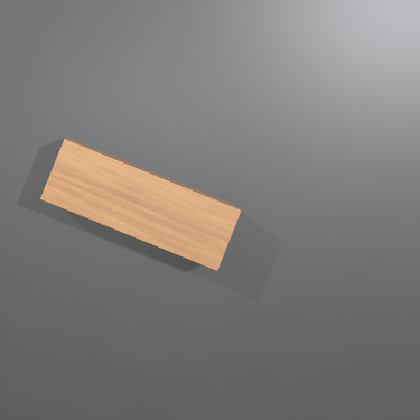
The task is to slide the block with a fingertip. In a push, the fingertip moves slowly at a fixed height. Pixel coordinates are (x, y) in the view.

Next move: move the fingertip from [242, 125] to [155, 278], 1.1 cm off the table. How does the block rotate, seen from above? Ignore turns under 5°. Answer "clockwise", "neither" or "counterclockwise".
clockwise
